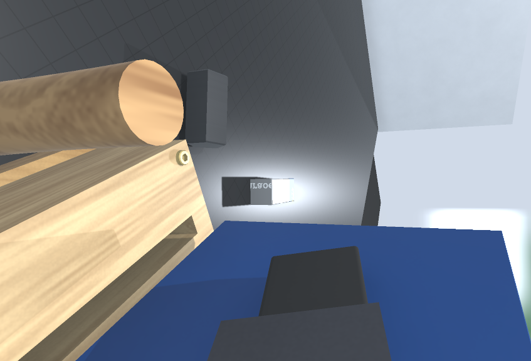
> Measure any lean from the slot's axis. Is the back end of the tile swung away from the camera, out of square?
No
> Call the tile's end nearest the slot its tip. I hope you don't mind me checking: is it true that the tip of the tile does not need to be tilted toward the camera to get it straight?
No
